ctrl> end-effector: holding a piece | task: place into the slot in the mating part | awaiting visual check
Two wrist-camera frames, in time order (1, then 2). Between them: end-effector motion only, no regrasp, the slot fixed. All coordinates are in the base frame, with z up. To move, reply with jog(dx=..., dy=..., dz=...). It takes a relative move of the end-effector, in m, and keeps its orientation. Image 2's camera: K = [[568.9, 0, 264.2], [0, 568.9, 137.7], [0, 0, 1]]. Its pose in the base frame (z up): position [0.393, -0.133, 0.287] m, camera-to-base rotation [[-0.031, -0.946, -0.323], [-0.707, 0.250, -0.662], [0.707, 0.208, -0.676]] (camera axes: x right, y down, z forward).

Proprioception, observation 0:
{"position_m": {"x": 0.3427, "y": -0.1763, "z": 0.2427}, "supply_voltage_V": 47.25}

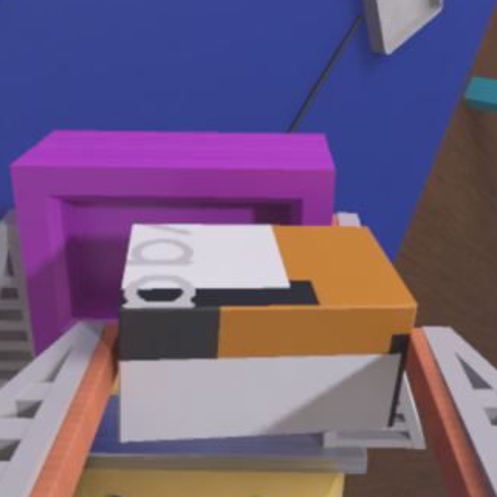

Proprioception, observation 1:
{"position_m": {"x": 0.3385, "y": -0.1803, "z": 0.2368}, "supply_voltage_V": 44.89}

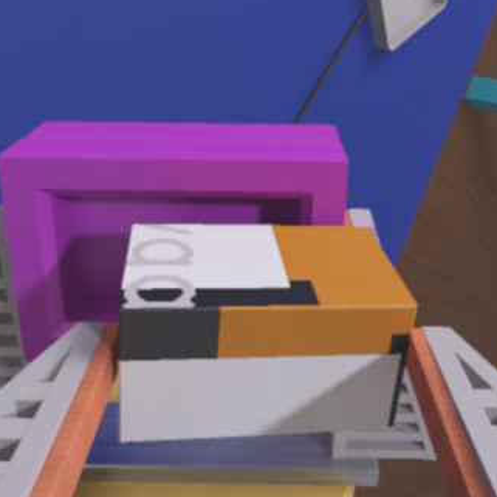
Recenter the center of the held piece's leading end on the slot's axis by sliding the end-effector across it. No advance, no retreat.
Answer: jog(dx=0.0008, dy=0.0093, dz=-0.0095)
